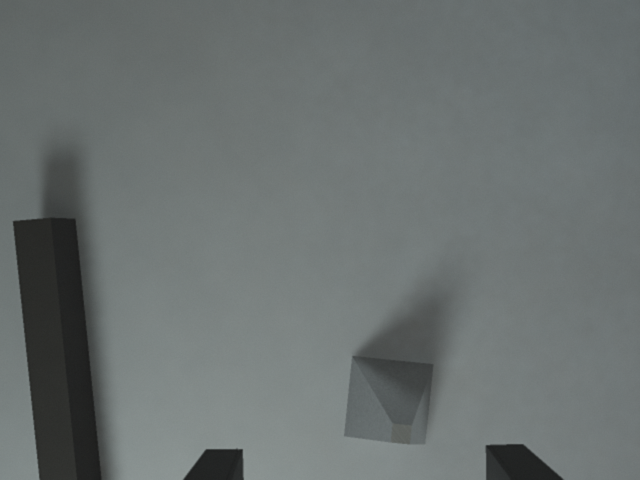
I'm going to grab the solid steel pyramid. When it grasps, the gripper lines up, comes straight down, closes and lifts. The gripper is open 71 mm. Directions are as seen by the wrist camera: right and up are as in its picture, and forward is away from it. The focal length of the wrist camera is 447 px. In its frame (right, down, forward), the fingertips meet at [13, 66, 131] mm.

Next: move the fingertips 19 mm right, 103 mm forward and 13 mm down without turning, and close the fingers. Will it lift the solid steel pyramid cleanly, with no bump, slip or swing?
No

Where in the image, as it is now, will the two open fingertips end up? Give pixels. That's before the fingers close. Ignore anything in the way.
[312, 393] and [448, 390]

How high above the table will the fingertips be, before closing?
29 mm

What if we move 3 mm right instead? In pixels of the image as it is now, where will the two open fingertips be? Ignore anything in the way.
[255, 467] and [497, 463]

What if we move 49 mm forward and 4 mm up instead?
[264, 395] and [440, 392]

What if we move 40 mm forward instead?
[261, 414] and [446, 411]
